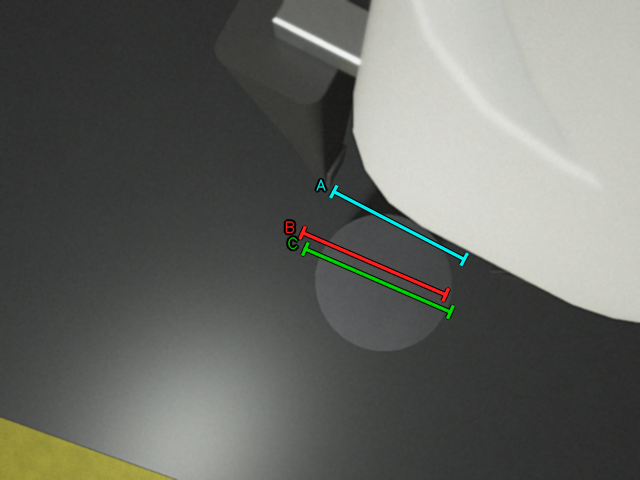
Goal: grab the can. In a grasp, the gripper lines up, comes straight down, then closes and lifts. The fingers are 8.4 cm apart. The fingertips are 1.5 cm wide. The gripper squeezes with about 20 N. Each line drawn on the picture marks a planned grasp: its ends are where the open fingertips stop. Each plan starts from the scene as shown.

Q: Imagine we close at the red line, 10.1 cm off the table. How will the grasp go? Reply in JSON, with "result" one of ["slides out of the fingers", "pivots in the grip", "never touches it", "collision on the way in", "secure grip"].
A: {"result": "secure grip"}

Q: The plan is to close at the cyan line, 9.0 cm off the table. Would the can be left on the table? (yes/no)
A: yes
